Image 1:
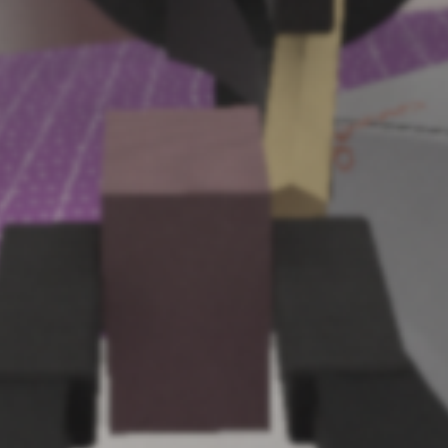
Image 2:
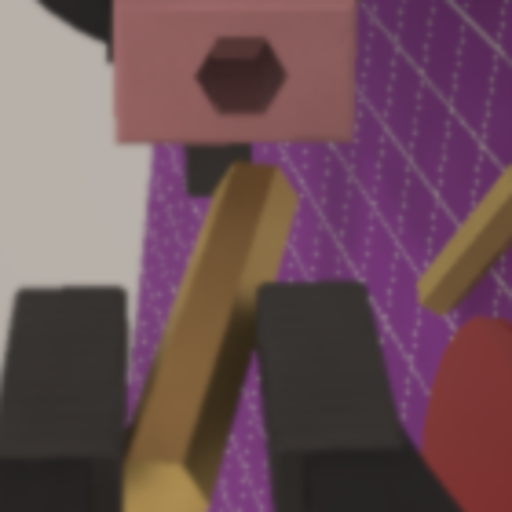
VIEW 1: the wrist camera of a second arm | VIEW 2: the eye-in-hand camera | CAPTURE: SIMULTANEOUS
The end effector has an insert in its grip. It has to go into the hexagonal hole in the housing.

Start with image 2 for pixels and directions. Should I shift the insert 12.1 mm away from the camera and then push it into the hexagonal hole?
Not yet. That move goes the wrong way. Tilt the insert's back end 13 degrees right and 6 degrees toward the camera, pivoting on its tip. Move the insert 12.1 mm toward the camera. Then slide it straight in.
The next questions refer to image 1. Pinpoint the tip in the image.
(291, 216)
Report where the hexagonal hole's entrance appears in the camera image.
(185, 222)
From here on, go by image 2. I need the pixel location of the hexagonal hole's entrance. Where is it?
(241, 76)
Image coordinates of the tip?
(256, 195)
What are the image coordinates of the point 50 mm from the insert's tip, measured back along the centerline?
(162, 480)
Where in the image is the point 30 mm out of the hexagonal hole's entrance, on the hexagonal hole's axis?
(254, 176)
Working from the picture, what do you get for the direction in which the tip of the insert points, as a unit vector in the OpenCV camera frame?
[0.14, -0.44, 0.89]
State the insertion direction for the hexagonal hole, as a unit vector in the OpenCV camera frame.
[-0.06, -0.33, 0.94]
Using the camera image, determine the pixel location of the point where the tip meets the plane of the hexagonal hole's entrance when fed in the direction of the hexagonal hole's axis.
(254, 180)
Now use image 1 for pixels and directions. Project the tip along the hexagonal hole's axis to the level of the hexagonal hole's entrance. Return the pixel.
(294, 233)
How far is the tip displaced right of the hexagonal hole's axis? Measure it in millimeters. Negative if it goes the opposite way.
+11.8
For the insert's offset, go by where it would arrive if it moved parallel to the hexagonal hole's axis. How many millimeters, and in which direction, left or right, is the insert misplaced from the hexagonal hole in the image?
11.8 mm, right
